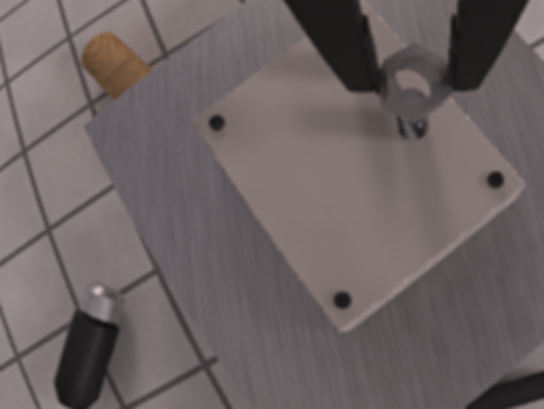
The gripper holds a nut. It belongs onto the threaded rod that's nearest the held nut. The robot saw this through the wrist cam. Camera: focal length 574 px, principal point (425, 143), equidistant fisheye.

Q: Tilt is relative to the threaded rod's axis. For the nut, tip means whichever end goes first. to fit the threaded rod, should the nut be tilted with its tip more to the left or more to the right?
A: right
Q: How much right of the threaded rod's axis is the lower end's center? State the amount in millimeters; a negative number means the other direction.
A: -0.3
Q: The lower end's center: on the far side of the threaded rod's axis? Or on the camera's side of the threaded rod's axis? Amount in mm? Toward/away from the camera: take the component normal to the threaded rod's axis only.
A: Camera's side, 2.6 mm
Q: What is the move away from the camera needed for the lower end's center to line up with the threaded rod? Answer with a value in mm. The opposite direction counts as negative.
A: 2.6
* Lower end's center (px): (409, 90)
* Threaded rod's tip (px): (411, 102)
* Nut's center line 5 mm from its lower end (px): (416, 80)
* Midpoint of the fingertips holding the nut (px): (413, 84)
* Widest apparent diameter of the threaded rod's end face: 34 px
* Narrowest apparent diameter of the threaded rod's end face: 31 px
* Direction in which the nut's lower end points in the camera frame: [-0.30, 0.31, 0.90]
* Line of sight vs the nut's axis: 29°
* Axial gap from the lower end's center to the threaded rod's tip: 13.5 mm
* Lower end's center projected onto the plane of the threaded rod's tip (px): (410, 113)
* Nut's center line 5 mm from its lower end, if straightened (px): (408, 80)
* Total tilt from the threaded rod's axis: 18°
